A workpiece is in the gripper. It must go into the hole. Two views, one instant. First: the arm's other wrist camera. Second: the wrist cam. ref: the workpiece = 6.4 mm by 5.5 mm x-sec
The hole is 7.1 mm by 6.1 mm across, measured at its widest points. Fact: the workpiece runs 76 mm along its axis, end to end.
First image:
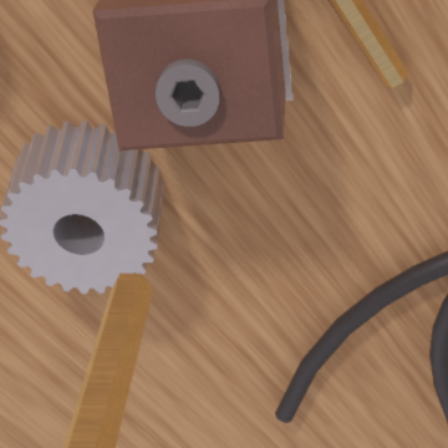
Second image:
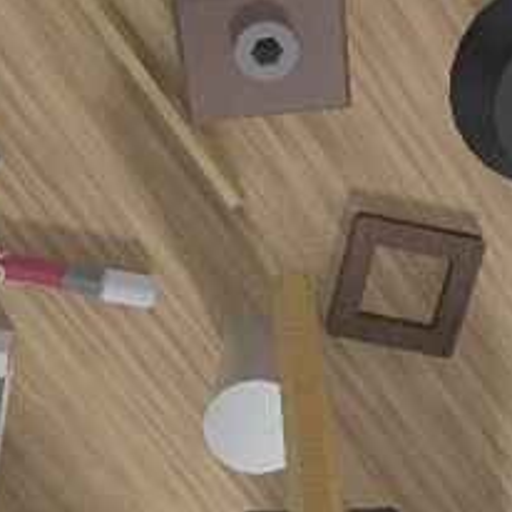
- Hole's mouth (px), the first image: x=187, y=96
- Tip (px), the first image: x=132, y=287
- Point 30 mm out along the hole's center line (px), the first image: x=172, y=151
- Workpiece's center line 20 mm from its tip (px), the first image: x=112, y=361
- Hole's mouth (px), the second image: x=266, y=51
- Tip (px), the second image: x=291, y=280
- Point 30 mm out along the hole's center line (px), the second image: x=273, y=116
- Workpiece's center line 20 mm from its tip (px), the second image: x=300, y=364
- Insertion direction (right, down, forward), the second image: [0.00, -0.51, 0.86]
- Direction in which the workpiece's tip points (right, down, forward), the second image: [0.00, -0.51, 0.86]
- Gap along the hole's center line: 83.5 mm
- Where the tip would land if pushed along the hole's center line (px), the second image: x=268, y=54
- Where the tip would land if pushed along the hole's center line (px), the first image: x=185, y=93
